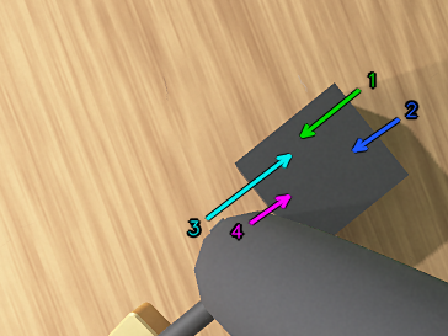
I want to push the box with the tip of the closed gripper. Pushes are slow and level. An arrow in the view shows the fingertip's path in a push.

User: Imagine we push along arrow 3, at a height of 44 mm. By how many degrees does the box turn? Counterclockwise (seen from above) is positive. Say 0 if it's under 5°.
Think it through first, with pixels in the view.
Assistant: The push goes from (207, 218) to (289, 156).
In the view, it goes mostly right.
The center of mass is at (320, 172).
The push's line passes above the center of mass.
Pushing right, above the center of mass, turns it clockwise.
Answer: -20
